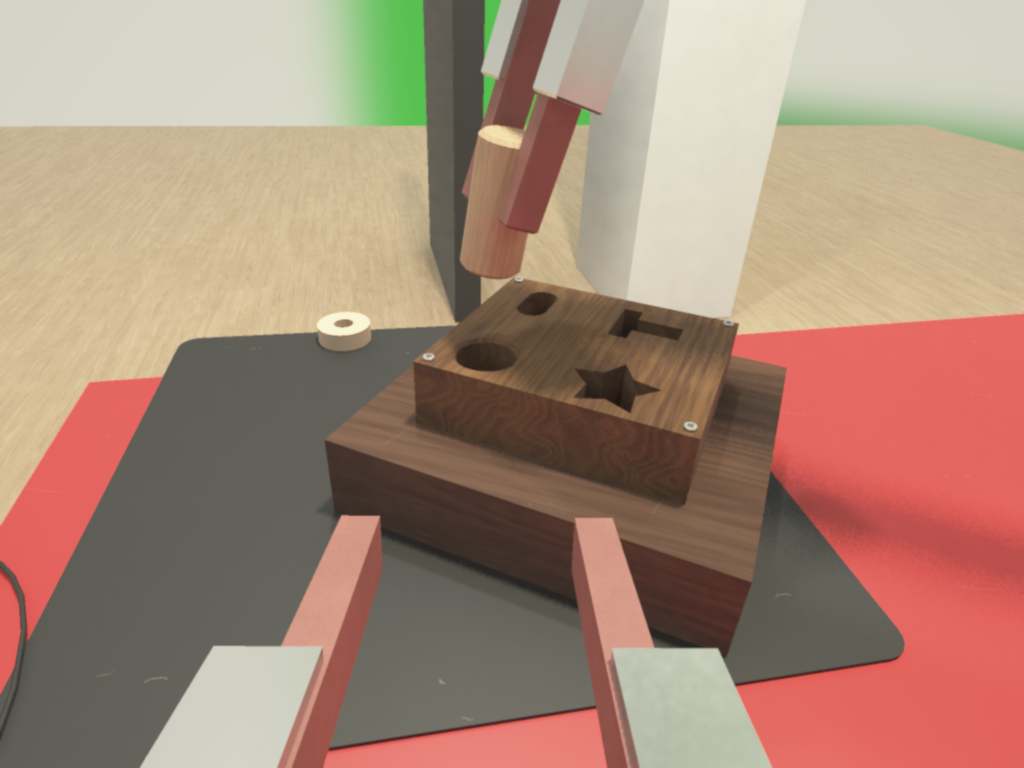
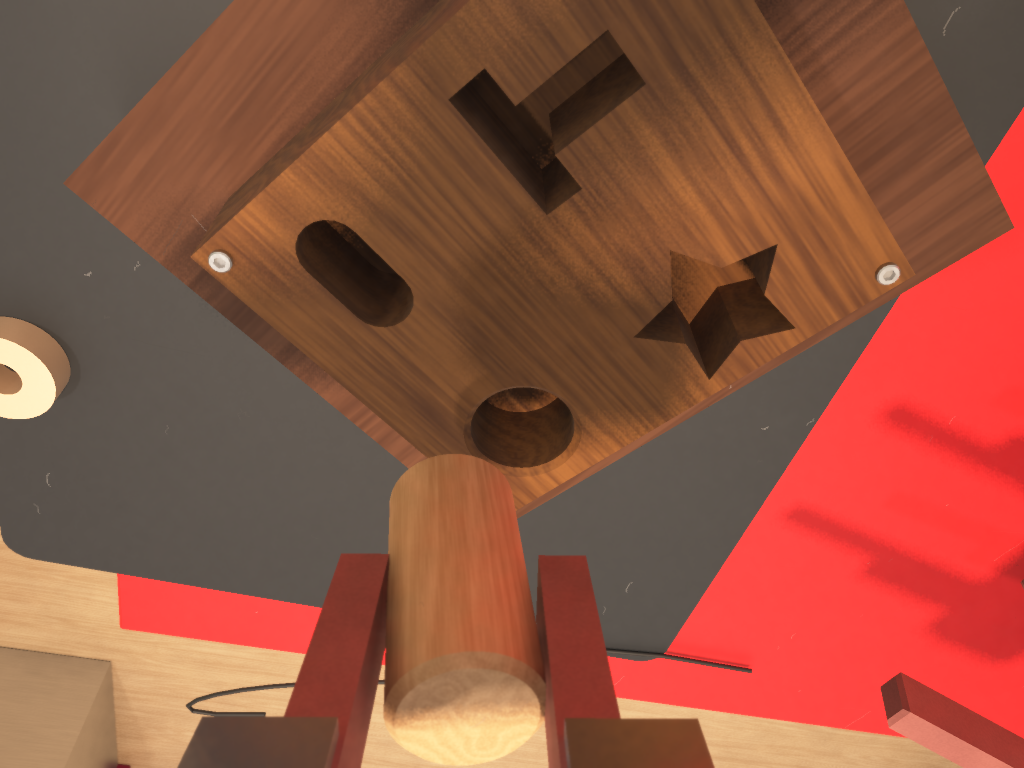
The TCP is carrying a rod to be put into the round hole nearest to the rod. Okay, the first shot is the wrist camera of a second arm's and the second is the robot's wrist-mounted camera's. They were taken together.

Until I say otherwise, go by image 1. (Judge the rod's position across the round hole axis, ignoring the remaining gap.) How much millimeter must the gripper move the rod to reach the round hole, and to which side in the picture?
0.9 mm to the left
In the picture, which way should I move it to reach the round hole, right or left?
left
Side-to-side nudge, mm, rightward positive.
-0.9 mm
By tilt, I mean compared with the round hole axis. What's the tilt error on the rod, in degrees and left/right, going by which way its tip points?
8° left
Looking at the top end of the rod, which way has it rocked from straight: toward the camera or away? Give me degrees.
Toward the camera, 2°
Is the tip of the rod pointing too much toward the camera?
No
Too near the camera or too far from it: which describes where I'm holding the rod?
Too far from it.
